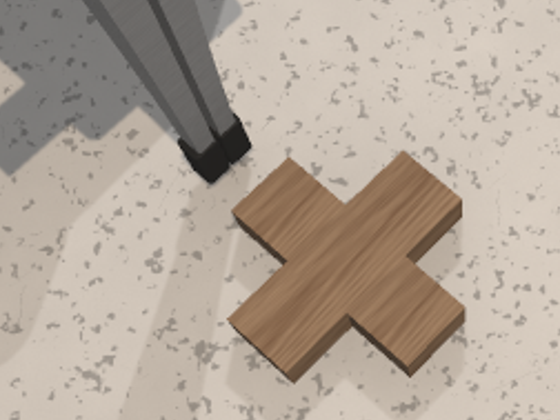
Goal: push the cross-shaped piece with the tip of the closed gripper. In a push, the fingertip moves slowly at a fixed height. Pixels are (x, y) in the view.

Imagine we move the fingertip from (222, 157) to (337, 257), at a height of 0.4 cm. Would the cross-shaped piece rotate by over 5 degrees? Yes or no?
No
